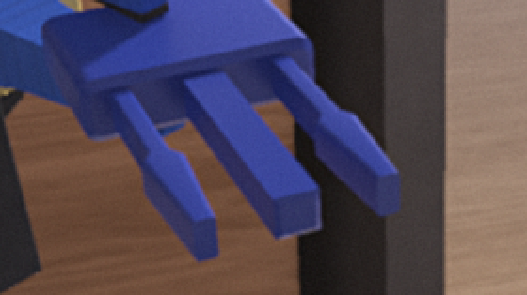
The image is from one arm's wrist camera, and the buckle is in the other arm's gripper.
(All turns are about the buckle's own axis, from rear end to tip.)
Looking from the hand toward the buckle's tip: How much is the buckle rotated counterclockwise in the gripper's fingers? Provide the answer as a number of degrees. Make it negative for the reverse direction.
4
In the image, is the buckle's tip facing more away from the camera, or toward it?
toward
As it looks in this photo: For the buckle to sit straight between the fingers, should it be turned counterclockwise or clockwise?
counterclockwise
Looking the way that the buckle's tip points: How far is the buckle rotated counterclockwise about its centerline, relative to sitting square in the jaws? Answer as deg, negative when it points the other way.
4
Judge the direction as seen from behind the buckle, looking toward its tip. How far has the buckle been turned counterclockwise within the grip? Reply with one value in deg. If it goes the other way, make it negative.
4
